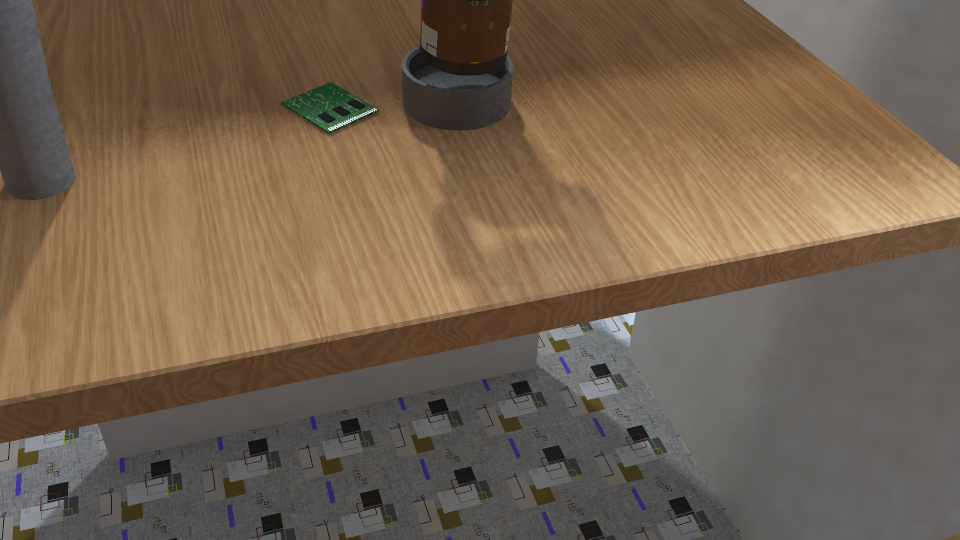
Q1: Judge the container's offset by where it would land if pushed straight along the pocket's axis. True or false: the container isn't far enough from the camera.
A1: True
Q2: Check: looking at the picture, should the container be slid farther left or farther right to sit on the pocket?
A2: Farther left
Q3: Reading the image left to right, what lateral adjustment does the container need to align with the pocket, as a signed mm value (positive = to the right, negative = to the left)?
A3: -4 mm
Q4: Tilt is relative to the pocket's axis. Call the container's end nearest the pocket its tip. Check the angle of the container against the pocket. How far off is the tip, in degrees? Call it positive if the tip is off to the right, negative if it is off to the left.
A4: -2.6°
